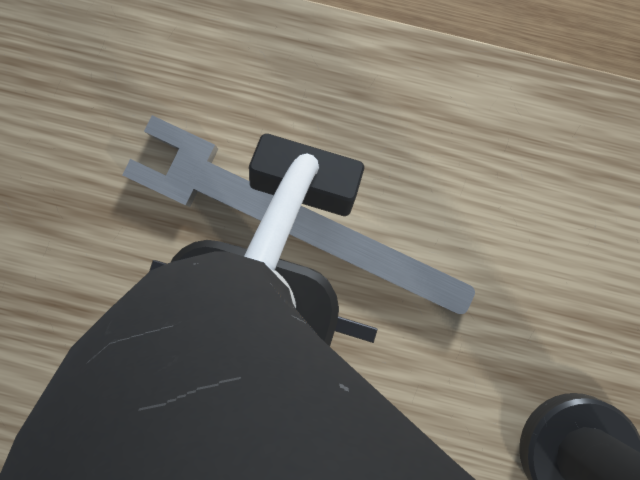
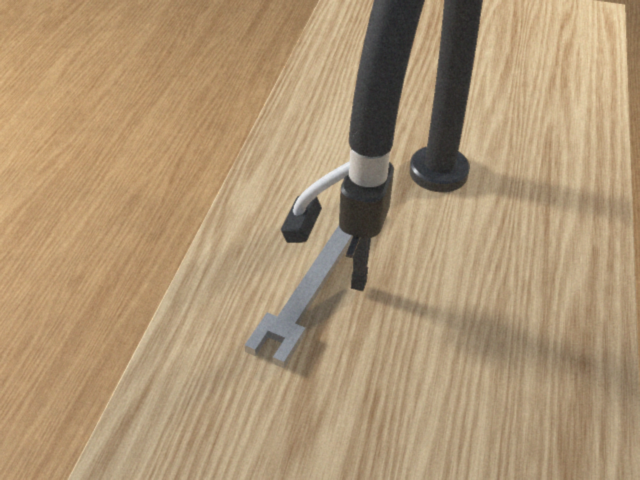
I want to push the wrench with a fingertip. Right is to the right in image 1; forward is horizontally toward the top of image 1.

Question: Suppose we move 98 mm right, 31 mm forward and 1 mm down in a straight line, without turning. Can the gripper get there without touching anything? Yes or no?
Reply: No
